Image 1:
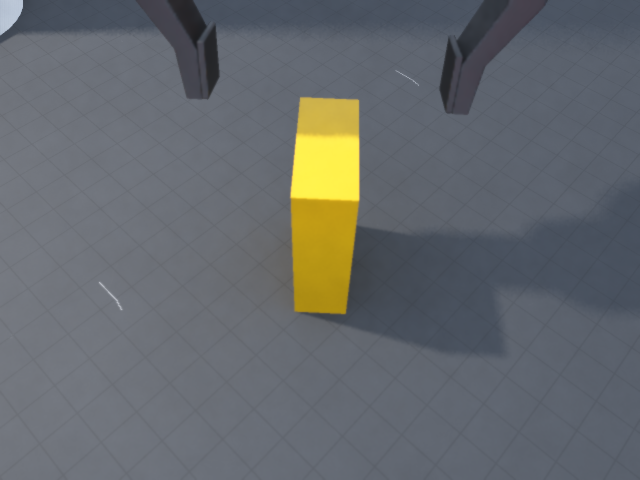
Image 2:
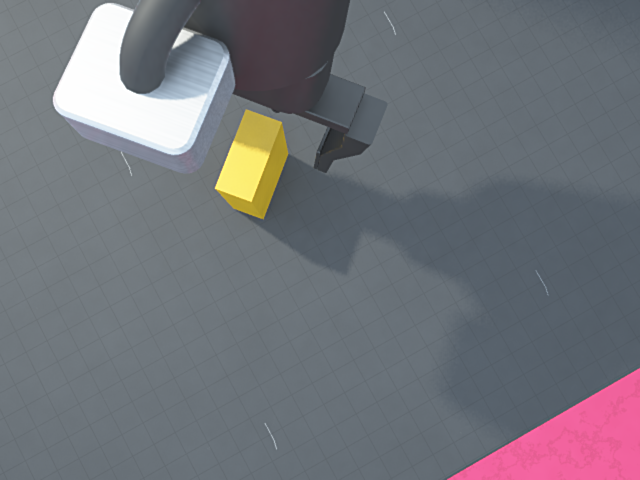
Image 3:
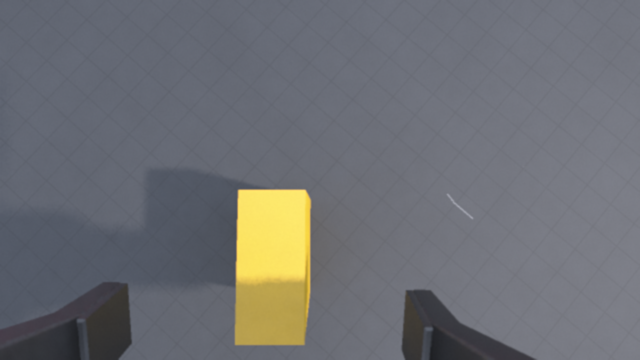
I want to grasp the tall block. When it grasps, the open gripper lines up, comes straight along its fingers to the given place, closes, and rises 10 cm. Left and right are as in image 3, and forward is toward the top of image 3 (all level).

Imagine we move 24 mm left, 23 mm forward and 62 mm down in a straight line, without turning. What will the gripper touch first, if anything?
The tall block
